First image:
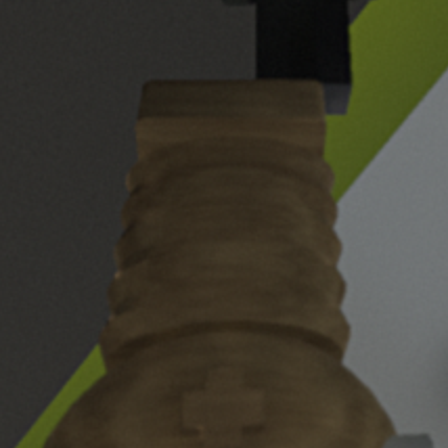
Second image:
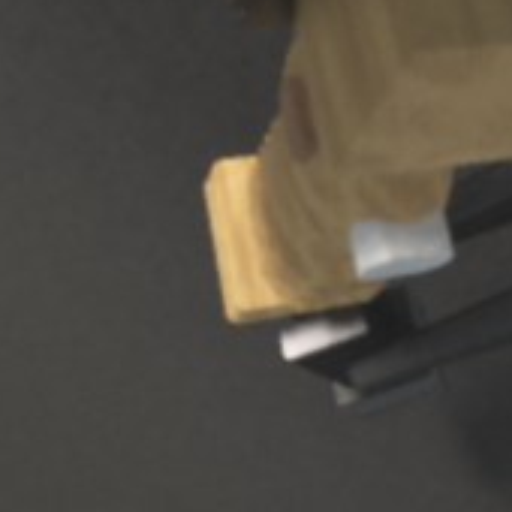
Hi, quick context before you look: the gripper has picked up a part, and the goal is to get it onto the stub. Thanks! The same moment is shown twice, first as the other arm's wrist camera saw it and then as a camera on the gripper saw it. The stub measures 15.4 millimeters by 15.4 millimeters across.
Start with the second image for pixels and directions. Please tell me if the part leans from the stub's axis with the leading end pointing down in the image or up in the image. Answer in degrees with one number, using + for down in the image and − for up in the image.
7
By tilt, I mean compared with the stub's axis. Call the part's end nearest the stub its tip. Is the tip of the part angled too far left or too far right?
Too far left
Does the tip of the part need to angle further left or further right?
Further right
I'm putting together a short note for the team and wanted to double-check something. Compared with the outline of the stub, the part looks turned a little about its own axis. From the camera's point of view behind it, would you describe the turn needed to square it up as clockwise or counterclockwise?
Counterclockwise
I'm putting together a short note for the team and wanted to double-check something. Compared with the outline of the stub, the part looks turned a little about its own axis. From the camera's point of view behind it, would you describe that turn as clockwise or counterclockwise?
Clockwise
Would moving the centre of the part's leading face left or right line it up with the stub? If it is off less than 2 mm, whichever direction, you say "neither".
Right
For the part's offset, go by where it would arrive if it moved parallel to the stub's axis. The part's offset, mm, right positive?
-4.0 mm
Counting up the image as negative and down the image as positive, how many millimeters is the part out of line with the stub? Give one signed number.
-10.7 mm
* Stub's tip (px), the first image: [303, 101]
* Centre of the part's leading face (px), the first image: [233, 141]
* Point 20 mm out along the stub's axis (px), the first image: [306, 224]
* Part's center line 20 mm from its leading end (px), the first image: [230, 245]
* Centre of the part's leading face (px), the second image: [289, 239]
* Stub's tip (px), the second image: [315, 304]
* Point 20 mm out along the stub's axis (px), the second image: [288, 284]
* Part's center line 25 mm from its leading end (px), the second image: [323, 189]
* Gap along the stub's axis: 6.4 mm
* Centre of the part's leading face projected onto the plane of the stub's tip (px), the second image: [298, 247]
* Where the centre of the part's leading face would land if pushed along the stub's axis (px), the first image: [234, 104]
